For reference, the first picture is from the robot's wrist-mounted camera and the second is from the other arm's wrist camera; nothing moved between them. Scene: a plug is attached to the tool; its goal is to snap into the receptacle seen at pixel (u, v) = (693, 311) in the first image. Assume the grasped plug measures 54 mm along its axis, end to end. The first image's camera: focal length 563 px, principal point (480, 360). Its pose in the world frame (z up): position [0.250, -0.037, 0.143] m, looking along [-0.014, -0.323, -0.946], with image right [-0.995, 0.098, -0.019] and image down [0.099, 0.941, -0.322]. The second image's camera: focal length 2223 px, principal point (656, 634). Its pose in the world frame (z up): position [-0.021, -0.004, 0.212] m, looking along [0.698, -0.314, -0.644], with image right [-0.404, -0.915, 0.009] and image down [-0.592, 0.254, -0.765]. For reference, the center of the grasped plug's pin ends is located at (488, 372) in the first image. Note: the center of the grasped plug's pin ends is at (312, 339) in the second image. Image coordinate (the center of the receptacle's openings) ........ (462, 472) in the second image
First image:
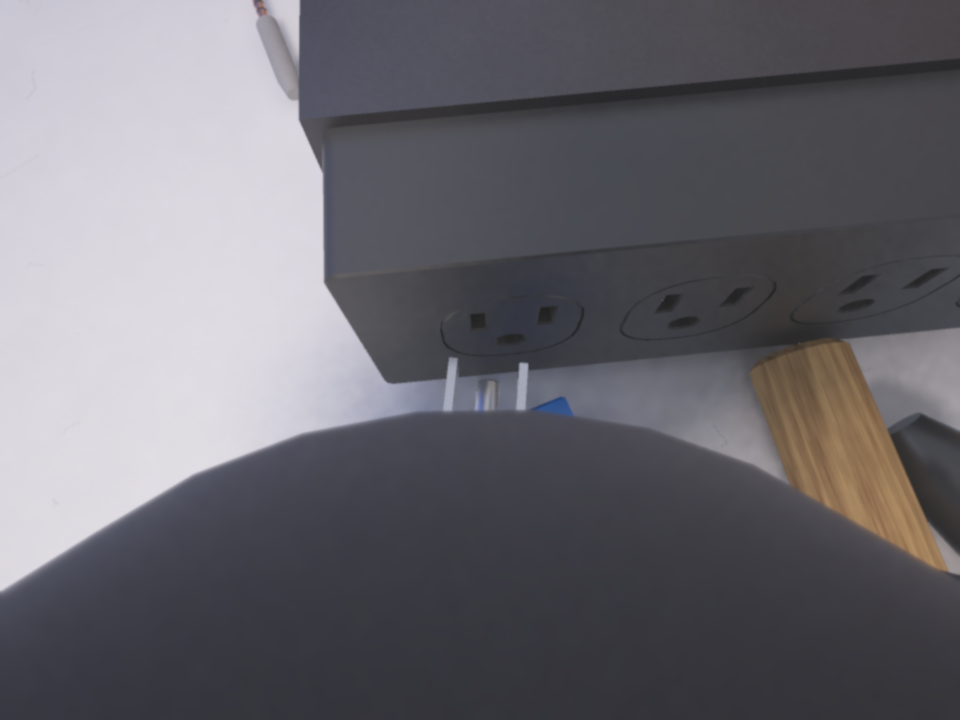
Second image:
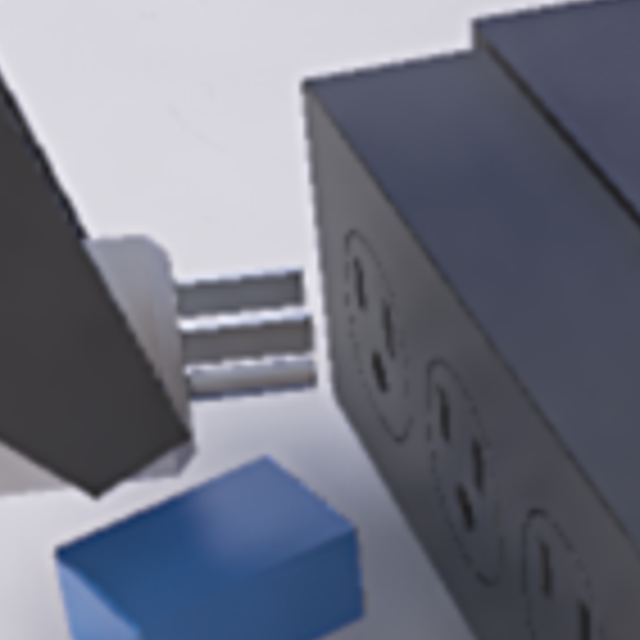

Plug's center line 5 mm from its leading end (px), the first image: (486, 397)
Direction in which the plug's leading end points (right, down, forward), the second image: [0.97, -0.13, 0.18]
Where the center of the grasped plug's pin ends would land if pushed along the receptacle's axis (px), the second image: (365, 327)
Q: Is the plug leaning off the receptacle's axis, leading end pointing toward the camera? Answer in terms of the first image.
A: No
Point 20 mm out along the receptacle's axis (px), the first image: (717, 410)
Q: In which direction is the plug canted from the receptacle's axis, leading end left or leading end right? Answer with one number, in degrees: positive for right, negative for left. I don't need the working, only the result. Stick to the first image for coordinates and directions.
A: +10.4
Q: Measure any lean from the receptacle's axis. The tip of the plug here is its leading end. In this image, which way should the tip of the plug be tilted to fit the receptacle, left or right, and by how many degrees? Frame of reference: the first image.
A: Left, 10.4 degrees
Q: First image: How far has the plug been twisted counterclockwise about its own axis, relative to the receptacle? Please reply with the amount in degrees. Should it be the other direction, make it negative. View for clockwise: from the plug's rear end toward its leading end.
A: 0.0
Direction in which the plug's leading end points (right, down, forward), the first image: [0.09, -0.94, 0.33]
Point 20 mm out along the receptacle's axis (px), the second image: (316, 508)
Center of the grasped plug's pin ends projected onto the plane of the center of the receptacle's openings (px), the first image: (484, 334)
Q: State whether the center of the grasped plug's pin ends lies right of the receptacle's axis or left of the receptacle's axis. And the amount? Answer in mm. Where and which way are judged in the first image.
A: 40.5 mm left
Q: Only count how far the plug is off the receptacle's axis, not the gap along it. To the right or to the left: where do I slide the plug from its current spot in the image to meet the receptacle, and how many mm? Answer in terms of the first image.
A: To the right, 40.5 mm
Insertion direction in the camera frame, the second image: [0.91, -0.25, 0.31]
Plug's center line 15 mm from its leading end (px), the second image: (207, 350)
